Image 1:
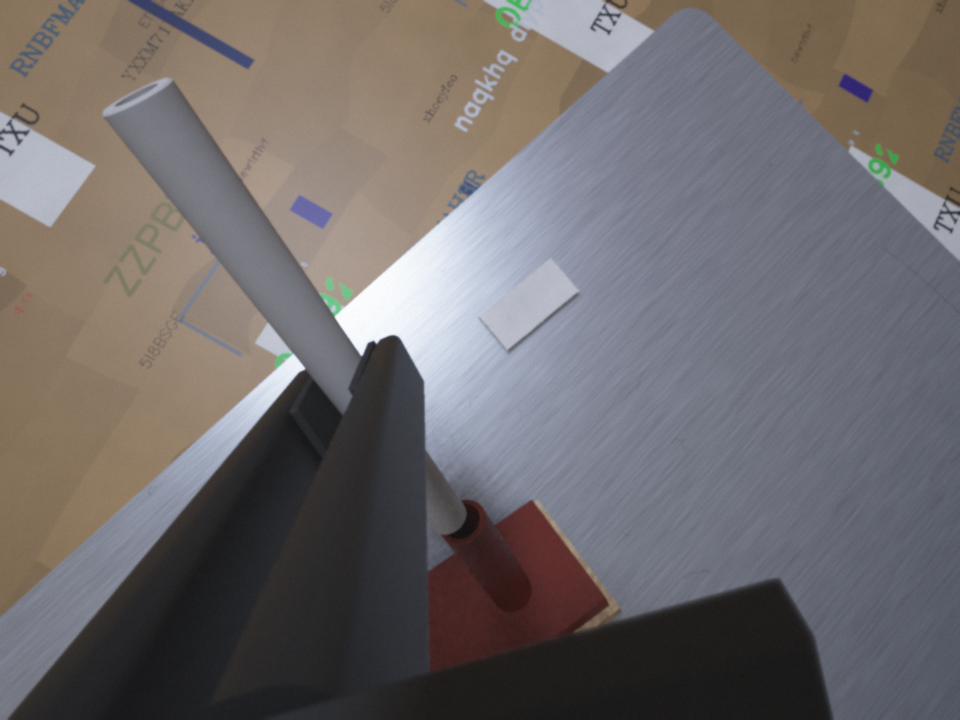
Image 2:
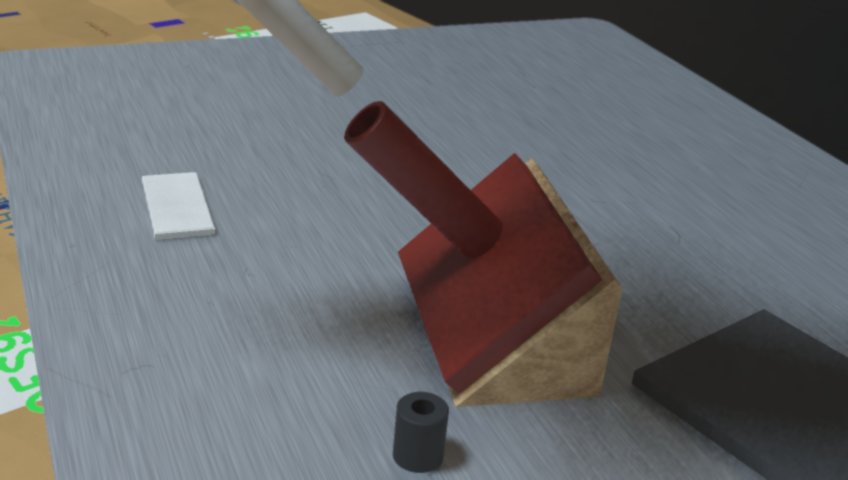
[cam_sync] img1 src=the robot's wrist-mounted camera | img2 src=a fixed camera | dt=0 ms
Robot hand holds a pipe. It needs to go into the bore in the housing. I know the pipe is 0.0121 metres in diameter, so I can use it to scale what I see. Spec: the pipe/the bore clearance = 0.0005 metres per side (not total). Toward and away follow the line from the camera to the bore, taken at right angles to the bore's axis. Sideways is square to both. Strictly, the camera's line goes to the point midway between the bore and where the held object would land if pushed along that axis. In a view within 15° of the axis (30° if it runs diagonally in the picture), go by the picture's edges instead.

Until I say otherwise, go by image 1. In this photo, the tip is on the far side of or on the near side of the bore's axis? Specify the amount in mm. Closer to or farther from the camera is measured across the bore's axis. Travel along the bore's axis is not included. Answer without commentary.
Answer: 5.6 mm to the near side
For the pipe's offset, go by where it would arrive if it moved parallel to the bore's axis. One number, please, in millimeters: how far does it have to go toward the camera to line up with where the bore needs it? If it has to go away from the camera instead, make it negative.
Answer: -5.6 mm
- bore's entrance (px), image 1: [462, 521]
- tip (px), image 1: [448, 516]
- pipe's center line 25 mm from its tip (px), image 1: [417, 475]
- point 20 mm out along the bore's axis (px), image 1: [440, 491]
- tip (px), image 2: [348, 81]
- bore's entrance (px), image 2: [363, 121]
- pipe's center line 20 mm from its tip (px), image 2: [302, 35]
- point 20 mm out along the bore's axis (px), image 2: [320, 78]
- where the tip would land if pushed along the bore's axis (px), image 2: [378, 111]
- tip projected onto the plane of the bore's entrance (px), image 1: [463, 537]
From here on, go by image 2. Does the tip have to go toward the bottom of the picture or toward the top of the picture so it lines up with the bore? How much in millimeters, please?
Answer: 5.3 mm down
